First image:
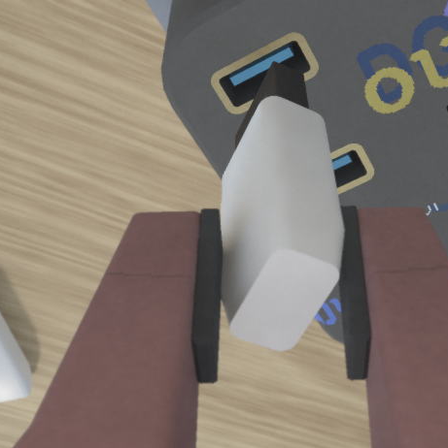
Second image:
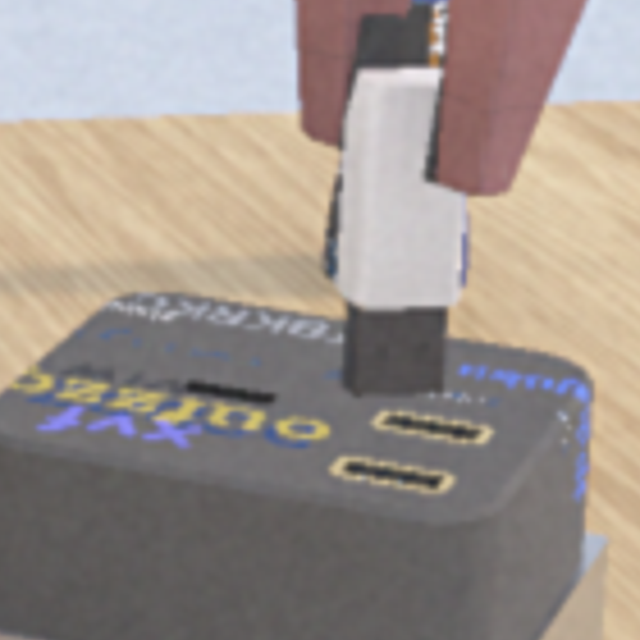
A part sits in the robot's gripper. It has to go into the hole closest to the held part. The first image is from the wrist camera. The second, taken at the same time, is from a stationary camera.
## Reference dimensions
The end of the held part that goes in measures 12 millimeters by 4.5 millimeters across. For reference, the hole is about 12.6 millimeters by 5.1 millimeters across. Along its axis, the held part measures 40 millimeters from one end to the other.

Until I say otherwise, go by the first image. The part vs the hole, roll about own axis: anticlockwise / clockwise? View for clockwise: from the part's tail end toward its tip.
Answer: Anticlockwise
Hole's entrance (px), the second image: (392, 474)
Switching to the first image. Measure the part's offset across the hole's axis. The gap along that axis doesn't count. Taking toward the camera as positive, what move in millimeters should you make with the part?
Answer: -1 mm
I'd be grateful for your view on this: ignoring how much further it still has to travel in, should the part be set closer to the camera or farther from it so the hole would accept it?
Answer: farther
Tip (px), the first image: (268, 105)
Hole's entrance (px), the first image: (264, 74)
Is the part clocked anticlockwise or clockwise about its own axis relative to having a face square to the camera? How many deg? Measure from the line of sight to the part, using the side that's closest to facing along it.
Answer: Clockwise, 29.3°
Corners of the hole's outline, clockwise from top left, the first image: (217, 79), (295, 38), (312, 69), (235, 108)
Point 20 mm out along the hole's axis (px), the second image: (401, 321)
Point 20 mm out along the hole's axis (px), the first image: (269, 143)
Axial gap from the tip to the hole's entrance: 0.011 m
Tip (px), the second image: (391, 389)
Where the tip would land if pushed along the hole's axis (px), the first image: (266, 69)
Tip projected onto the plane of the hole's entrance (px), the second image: (386, 475)
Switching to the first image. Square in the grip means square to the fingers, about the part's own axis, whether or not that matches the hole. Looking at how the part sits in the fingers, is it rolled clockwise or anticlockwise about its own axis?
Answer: Clockwise
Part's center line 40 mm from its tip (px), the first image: (283, 300)
